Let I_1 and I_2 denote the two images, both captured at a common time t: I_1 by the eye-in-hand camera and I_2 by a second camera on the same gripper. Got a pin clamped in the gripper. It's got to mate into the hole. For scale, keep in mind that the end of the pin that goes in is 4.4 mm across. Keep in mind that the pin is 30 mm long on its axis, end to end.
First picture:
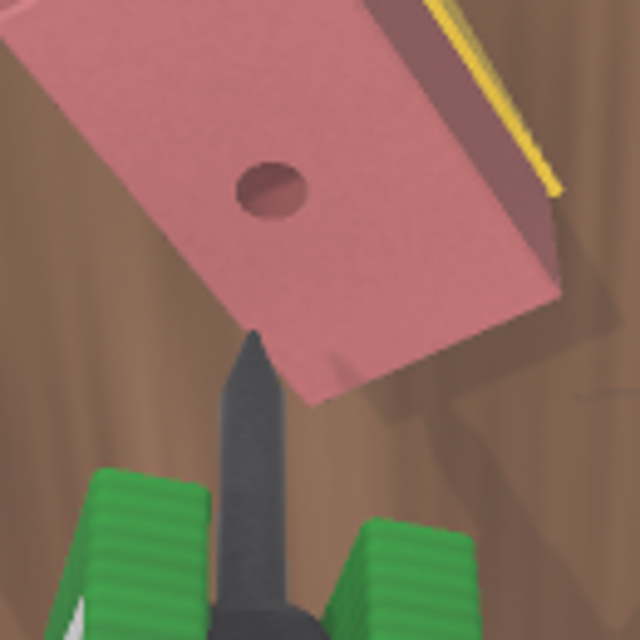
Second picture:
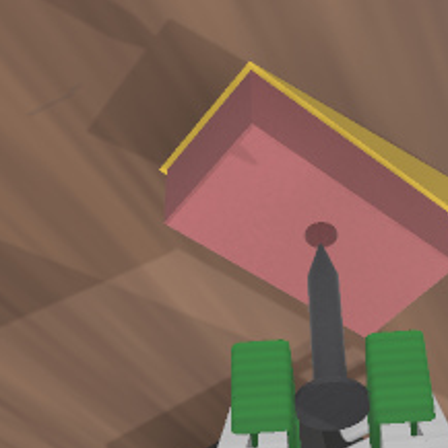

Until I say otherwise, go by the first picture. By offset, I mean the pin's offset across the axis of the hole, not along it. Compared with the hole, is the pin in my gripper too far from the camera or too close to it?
It's too far from the camera.

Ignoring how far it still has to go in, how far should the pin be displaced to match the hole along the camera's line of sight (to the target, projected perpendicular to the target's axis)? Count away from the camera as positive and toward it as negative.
-5.5 mm

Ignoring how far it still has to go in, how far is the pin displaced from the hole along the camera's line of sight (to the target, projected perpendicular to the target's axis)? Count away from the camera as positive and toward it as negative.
+5.5 mm

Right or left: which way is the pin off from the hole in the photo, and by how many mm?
Left, 1.3 mm
